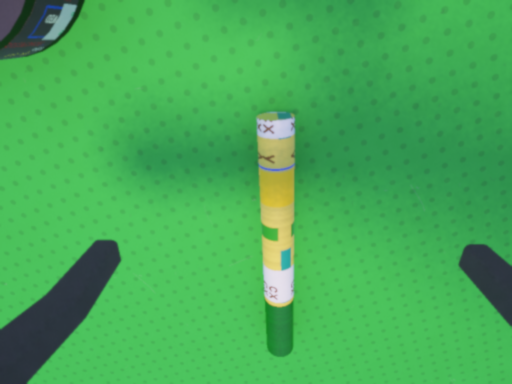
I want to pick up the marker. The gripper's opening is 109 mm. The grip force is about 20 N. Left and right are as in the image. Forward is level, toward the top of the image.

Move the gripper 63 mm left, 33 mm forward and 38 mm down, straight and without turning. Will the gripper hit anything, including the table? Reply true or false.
false

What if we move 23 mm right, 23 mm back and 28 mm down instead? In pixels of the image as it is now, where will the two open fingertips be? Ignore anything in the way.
[208, 257] and [464, 260]
